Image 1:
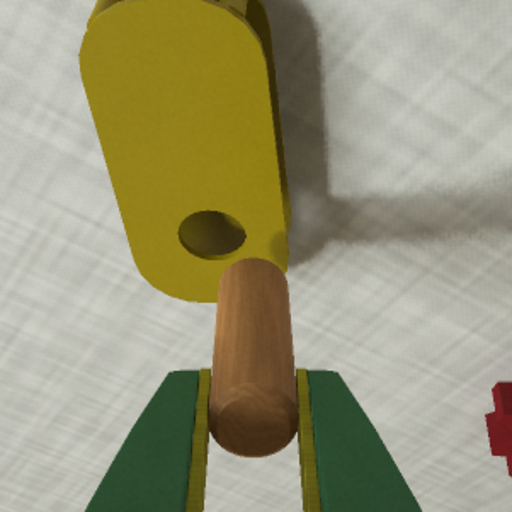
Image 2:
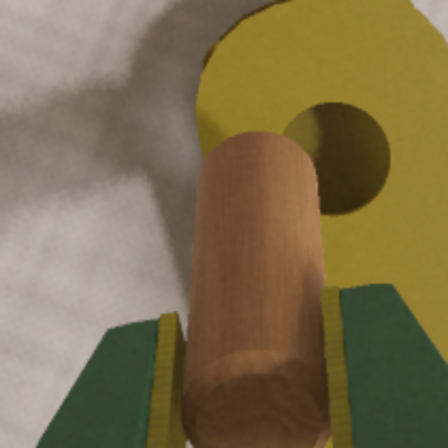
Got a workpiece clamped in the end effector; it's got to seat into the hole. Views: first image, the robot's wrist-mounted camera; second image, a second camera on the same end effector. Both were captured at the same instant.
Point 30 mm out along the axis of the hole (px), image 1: (195, 346)
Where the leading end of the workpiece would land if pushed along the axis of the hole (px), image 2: (256, 161)
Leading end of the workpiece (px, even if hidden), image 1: (253, 285)
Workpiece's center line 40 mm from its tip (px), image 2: (258, 385)
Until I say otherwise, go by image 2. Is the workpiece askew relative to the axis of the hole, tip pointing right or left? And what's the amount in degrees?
0°
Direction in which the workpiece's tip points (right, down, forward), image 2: [0.00, -0.38, 0.93]
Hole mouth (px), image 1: (212, 236)
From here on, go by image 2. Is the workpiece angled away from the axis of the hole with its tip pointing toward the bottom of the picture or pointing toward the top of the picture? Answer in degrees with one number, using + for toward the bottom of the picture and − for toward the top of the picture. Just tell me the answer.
-19
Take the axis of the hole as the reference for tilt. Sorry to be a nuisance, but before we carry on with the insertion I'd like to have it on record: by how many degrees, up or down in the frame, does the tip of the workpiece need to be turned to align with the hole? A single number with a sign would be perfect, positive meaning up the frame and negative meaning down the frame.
-19°
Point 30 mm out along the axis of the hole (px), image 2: (351, 202)
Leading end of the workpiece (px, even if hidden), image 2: (257, 178)
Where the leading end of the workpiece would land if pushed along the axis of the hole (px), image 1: (257, 243)
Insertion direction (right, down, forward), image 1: [0.07, -0.65, 0.75]
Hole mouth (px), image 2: (333, 159)
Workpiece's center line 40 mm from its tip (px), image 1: (253, 404)
